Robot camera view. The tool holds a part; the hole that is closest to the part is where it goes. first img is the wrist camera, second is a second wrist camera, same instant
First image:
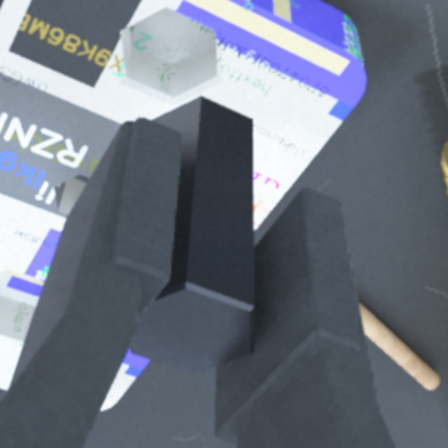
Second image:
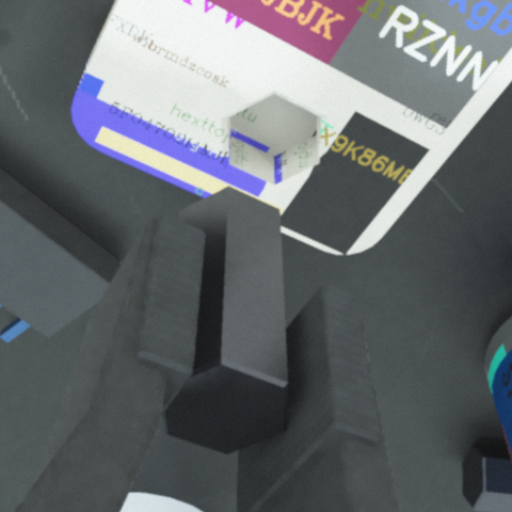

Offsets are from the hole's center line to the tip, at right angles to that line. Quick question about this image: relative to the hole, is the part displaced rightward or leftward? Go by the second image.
It's displaced leftward.

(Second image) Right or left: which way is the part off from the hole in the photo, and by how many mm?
Left, 7.0 mm

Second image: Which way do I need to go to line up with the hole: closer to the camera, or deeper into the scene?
Closer to the camera.

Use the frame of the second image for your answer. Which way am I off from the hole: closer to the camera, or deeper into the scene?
Deeper into the scene.

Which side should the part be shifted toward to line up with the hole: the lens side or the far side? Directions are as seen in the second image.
the lens side
